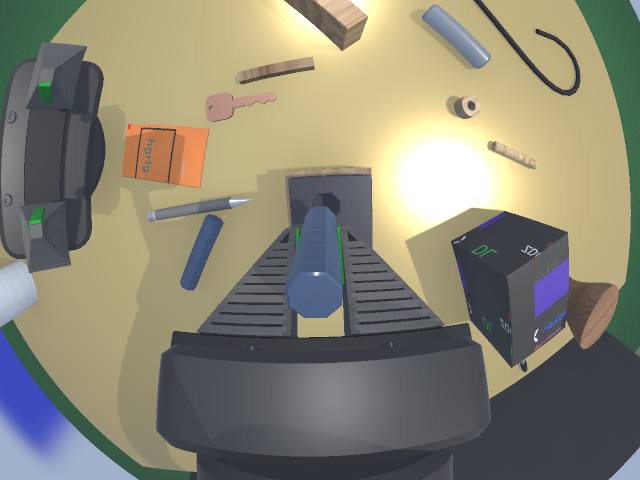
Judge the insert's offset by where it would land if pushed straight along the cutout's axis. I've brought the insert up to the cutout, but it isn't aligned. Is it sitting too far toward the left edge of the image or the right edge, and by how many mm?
The left edge, 3.5 mm
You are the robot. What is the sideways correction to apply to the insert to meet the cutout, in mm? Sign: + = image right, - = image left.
+3.5 mm
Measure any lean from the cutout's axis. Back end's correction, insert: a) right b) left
a
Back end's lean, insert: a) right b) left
b
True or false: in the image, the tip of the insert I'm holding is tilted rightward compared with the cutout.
True
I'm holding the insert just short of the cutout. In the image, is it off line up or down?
down
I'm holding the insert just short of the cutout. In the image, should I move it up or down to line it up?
up
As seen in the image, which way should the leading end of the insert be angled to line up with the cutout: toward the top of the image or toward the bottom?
bottom
